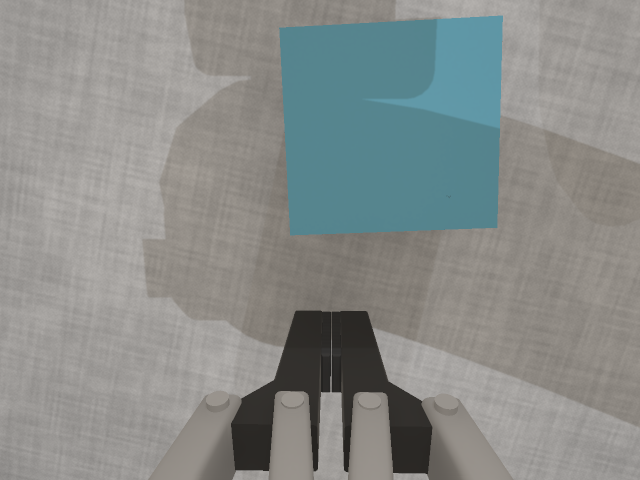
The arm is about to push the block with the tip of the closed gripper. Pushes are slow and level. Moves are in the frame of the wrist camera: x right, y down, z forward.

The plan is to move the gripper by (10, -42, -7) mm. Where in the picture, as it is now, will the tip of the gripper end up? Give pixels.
(365, 187)

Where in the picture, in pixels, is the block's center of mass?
(380, 139)

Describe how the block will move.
It slides along with almost no turn.
